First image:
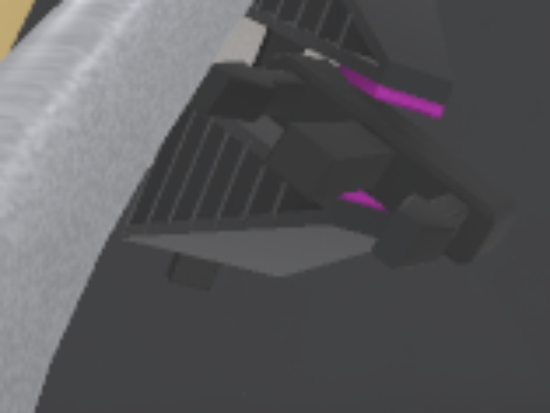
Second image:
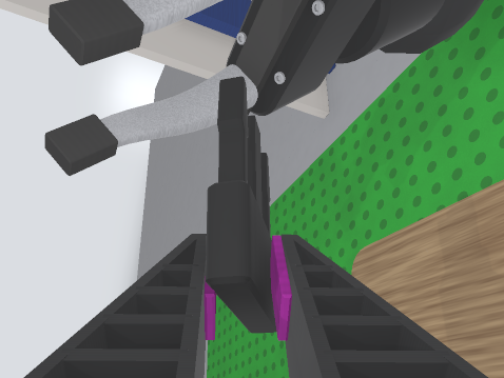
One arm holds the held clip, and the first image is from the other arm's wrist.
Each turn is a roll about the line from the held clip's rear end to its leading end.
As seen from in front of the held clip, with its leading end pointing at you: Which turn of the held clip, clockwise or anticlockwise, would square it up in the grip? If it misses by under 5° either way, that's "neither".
anticlockwise
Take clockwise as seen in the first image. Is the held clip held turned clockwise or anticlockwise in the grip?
clockwise
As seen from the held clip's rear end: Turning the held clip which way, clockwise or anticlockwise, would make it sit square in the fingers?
clockwise
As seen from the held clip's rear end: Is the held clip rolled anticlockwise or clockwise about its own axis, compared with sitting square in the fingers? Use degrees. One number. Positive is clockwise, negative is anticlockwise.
-14
